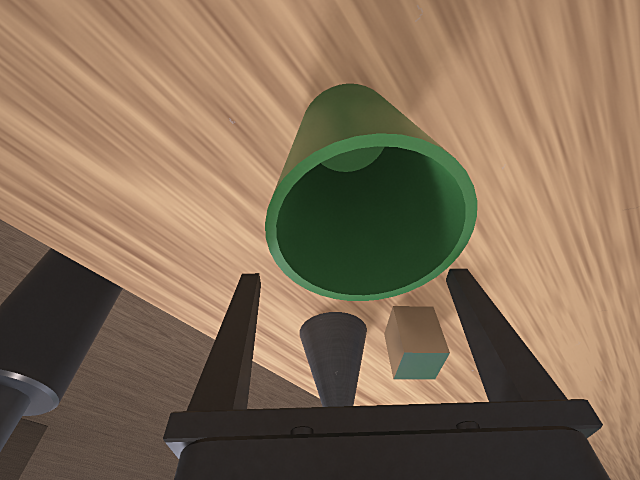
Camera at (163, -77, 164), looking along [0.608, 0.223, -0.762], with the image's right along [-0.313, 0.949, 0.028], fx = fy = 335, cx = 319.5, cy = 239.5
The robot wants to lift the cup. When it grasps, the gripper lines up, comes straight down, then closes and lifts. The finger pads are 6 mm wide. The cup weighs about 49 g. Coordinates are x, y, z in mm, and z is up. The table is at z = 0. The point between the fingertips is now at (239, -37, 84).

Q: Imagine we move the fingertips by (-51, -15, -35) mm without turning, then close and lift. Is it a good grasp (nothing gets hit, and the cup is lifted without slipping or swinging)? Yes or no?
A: No

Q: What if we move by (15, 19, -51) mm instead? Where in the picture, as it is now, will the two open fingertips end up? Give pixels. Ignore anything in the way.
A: (302, 230) and (432, 228)

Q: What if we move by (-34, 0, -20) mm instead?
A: (287, 166) and (484, 163)

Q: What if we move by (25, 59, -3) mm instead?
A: (383, 337) and (530, 333)

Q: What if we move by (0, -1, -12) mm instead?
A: (261, 253) and (435, 249)

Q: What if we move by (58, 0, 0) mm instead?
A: (233, 363) and (378, 359)

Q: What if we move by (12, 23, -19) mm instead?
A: (312, 276) and (463, 272)

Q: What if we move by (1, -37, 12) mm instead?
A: (132, 284) and (352, 279)
